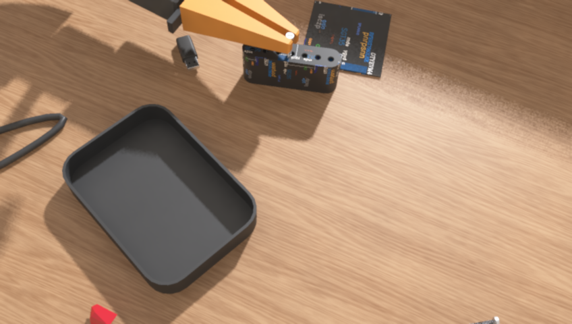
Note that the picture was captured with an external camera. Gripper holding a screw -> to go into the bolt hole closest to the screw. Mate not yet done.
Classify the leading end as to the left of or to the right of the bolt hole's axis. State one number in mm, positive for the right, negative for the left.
-2

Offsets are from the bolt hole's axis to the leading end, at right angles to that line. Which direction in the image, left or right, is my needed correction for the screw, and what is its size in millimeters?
Right, 2 mm

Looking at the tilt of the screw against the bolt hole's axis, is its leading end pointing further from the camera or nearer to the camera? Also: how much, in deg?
0 degrees
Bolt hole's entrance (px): (291, 53)
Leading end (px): (288, 54)
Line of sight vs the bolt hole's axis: 38 degrees
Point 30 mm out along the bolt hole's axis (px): (292, 32)
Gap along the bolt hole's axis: 0 mm
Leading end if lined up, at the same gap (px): (291, 53)
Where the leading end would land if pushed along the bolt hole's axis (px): (288, 54)
